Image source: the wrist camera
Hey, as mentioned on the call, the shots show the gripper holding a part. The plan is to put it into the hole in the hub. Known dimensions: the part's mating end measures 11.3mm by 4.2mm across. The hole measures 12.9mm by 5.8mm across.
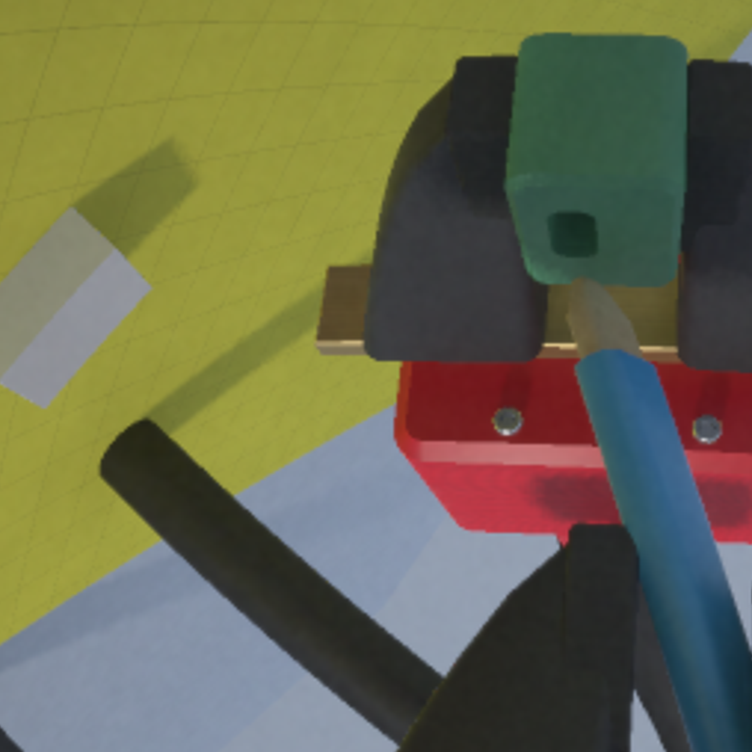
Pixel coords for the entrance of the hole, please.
(573, 235)
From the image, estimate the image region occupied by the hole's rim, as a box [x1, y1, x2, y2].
[546, 211, 598, 257]
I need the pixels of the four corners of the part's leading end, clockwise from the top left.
(569, 282), (582, 275), (605, 286), (592, 294)
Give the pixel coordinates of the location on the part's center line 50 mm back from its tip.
(709, 656)
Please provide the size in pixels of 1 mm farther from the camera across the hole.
3.5
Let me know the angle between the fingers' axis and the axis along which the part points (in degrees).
30 deg
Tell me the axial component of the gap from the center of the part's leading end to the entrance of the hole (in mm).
1.8 mm
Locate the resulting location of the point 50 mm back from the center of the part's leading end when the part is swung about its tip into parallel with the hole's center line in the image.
(566, 676)
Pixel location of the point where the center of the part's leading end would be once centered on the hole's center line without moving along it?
(572, 248)
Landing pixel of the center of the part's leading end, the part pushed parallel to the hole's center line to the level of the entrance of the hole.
(588, 272)
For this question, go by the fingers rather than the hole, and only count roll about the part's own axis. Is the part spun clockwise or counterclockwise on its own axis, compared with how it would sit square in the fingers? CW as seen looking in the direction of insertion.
Counterclockwise
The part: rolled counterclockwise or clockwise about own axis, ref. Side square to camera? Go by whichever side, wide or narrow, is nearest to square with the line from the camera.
Counterclockwise
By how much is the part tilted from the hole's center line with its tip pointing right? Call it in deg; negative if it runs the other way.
-19
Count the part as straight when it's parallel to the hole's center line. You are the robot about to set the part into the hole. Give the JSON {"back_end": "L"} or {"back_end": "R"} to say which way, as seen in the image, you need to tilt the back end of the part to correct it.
{"back_end": "L"}
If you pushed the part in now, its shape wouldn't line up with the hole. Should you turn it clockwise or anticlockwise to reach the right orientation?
Turn it clockwise.
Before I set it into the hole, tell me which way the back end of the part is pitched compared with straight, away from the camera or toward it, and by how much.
Toward the camera by 8°
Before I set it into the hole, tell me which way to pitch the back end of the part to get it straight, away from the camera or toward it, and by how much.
Away from the camera by 8°
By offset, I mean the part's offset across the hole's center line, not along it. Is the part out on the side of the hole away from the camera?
Yes
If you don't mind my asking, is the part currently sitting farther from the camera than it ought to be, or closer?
farther
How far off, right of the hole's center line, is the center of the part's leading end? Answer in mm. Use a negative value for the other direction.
2.1
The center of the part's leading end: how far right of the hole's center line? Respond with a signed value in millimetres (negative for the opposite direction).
2.1
